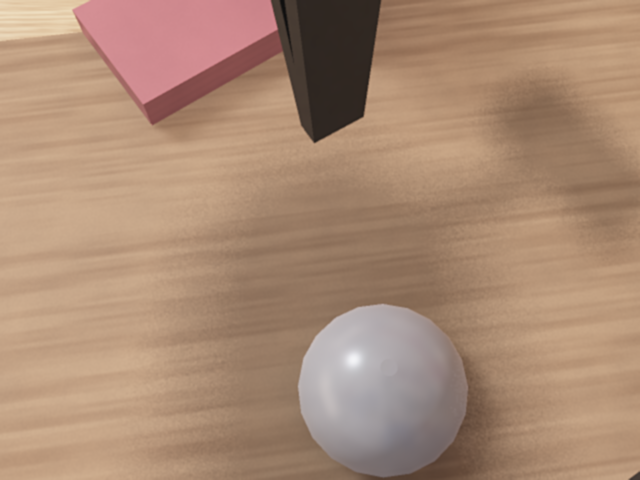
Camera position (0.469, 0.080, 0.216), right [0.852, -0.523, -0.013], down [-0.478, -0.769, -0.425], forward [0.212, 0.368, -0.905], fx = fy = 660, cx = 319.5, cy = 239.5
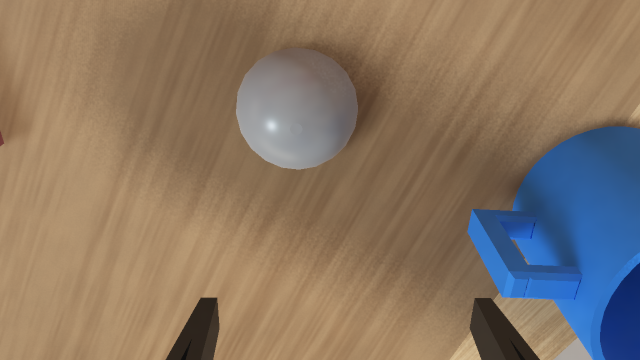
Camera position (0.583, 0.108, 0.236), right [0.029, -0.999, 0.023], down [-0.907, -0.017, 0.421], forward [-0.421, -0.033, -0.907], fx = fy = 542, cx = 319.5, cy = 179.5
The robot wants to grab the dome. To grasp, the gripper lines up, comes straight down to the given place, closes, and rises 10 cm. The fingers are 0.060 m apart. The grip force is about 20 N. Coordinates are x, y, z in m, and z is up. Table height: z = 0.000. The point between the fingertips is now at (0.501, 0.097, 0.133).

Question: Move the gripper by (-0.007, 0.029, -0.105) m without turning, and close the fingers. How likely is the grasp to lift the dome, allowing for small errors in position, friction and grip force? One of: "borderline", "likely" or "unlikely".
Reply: unlikely
